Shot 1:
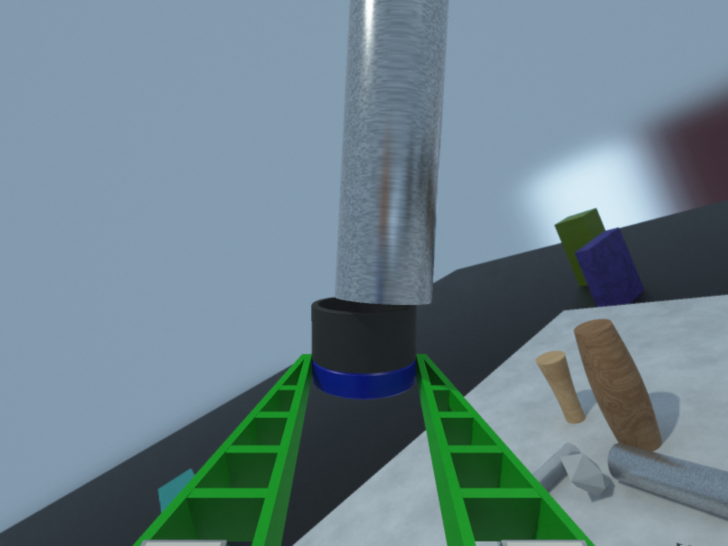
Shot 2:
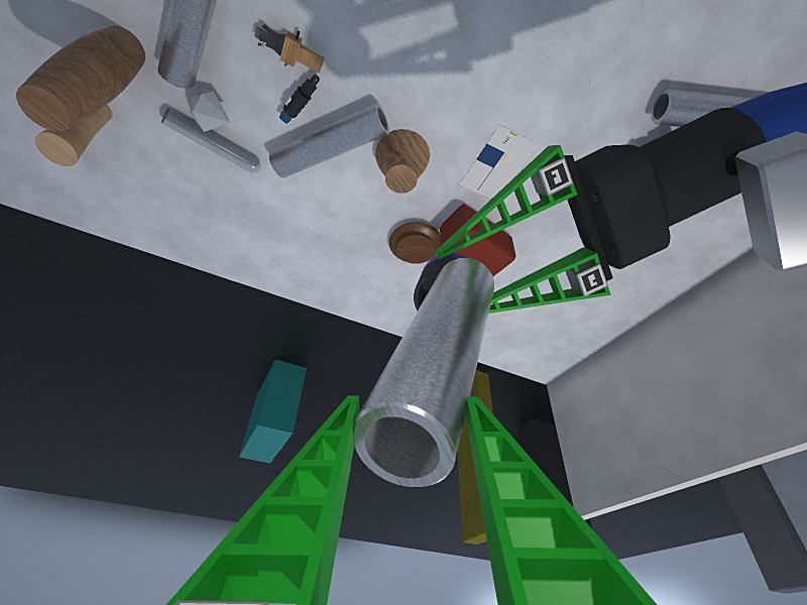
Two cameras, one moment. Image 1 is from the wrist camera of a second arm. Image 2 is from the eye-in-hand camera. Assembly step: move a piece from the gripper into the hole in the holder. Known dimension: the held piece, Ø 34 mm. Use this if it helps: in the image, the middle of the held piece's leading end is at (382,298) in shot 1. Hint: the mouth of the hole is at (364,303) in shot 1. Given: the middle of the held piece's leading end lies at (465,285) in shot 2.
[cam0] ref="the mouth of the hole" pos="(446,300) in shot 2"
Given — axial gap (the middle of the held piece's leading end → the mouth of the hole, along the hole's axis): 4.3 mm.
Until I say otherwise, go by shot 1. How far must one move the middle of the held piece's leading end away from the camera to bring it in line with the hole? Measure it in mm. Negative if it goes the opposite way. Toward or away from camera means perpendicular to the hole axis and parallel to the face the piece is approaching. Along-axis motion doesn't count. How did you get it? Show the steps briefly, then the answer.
Shot 1: tip at (382,298), hole at (364,303)
Shot 2: tip at (465,285), hole at (446,300)
Let g be the gap along the axis, d the offset away from shot 1's camera, and s the offset to the right in shot 1
s ≈ 7.0 mm
In shot 1 it looks 1.5 mm out along the axis: 0.98 g + 0.17 d = 1.5
In shot 2 it looks 8.9 mm across the axis (right is positive): -0.82 d - 0.58 s = 8.9
Solving: g = 4.3 mm, d = -15.8 mm
Answer: 15.8

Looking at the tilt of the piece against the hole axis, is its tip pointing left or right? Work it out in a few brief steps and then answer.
Tip at (382,298)
50 mm back along its center line: (390,155)
If it were straight, that would be at (383,152)
The difference has a component of 7.4 px right
At about 2.92 px/mm, that's 7.4 / 2.92 = 2.5 mm
Its back end leans asin(2.5 / 50) = 3° that way, so its tip points left
Answer: Left

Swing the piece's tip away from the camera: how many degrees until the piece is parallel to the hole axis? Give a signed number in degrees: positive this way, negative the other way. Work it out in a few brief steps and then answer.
Tip at (382,298)
50 mm back along its center line: (390,155)
If it were straight, that would be at (383,152)
The difference has a component of 2.0 px farther from the camera
At about 0.63 px/mm, that's 2.0 / 0.63 = 3.2 mm
Its back end leans asin(3.2 / 50) = 4° that way, so its tip points closer to the camera
Answer: 4
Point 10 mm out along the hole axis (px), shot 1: (364,277)
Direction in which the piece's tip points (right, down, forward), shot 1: [-0.05, 1.00, 0.03]
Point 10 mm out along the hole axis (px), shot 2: (444,307)
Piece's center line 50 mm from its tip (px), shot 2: (450,322)
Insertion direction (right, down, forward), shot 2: [0.20, -0.43, 0.88]
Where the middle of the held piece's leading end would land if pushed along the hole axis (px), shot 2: (465,282)
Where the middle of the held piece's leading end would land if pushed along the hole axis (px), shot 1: (382,310)

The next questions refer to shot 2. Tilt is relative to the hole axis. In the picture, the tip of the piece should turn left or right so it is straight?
left

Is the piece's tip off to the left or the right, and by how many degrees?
The right, 5°
